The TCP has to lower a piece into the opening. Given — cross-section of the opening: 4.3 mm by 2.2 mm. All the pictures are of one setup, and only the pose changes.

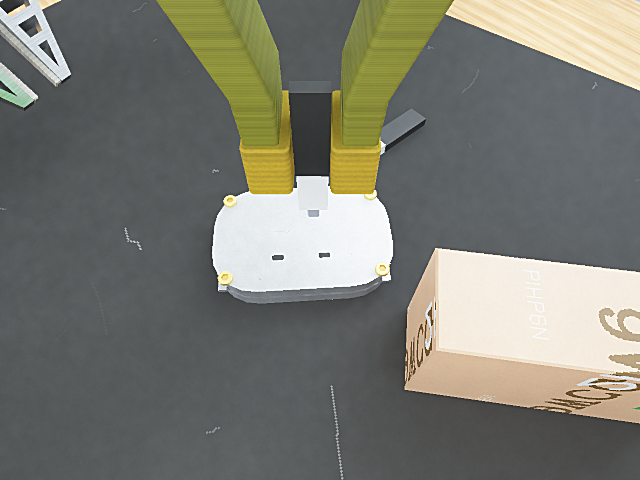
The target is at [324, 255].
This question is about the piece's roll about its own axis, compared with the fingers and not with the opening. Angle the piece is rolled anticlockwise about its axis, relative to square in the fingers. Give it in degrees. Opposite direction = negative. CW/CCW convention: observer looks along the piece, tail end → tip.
0
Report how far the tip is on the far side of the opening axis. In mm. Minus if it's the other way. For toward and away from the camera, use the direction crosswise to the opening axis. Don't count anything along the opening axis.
+2.1

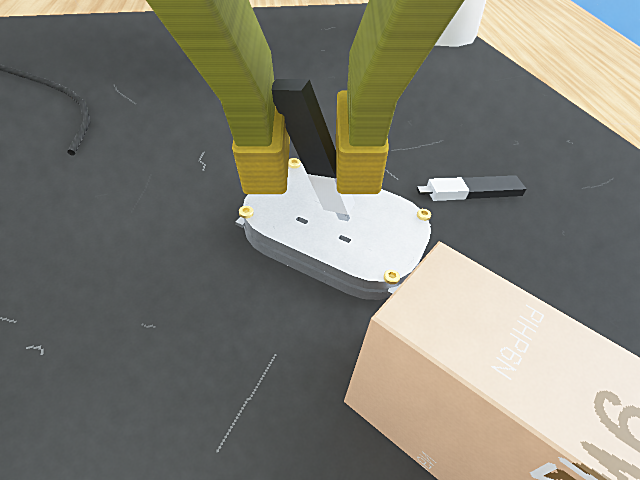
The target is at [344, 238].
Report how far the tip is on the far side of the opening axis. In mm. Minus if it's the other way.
-3.5

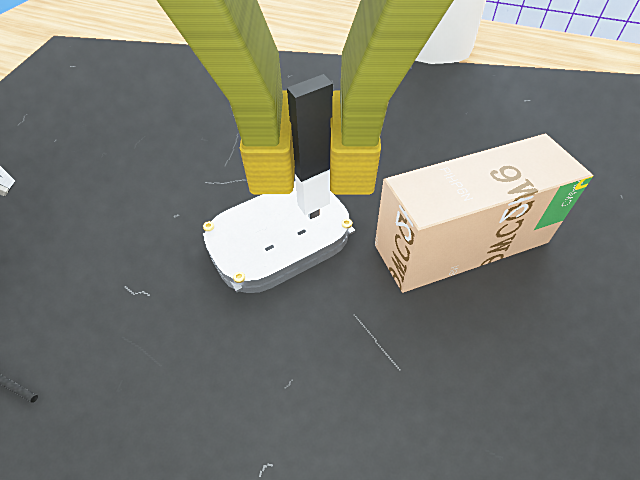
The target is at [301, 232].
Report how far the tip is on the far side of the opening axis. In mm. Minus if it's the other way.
-33.5

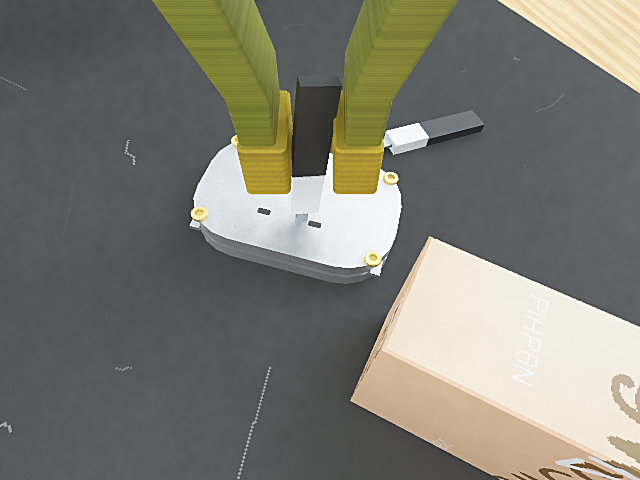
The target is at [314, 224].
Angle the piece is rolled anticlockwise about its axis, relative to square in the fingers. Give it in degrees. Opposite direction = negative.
+12
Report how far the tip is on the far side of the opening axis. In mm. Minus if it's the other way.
+1.0

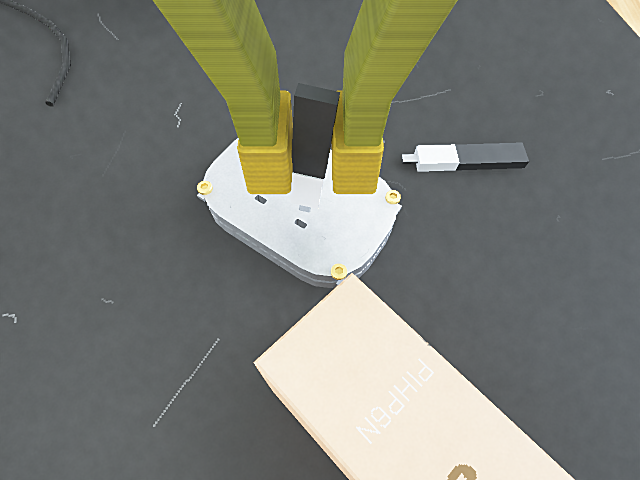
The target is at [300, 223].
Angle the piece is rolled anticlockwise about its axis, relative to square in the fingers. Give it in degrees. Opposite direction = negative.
-11
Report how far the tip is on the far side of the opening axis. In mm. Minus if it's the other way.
+1.9

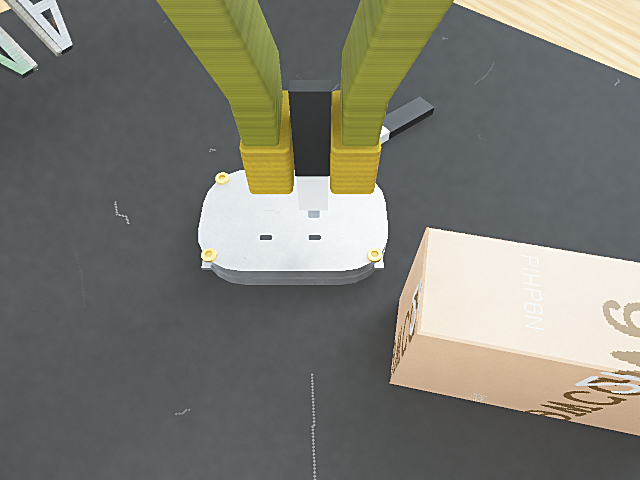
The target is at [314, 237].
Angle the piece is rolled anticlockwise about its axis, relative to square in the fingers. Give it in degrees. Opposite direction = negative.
0
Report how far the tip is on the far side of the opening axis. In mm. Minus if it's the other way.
0.0

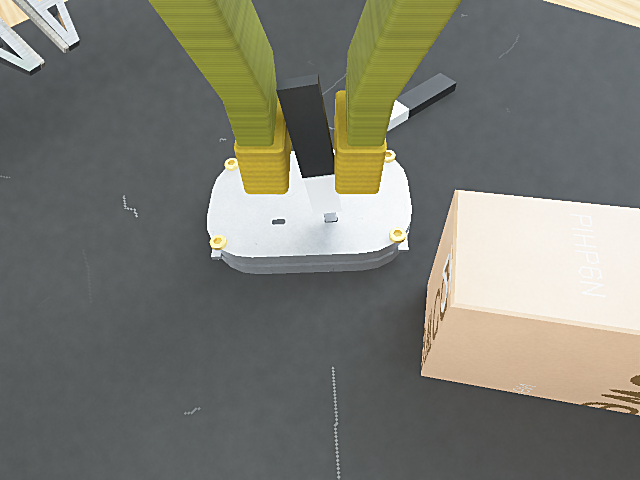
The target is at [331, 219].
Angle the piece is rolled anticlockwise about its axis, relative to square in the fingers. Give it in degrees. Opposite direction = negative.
0
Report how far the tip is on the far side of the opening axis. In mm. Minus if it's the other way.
-0.2

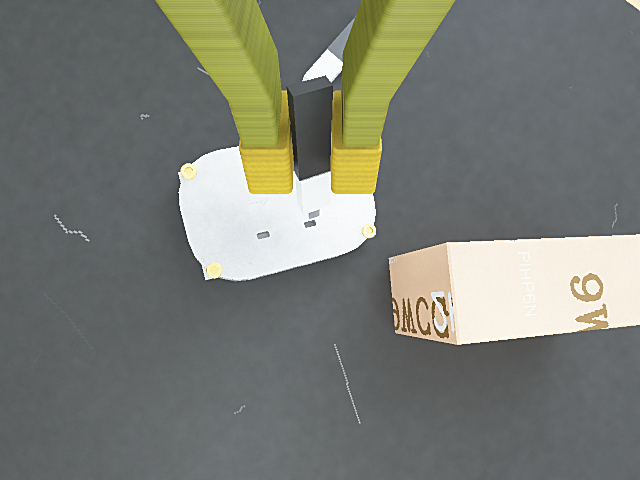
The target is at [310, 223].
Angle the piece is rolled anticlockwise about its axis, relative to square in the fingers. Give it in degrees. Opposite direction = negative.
+24
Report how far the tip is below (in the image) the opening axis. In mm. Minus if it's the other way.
-0.3
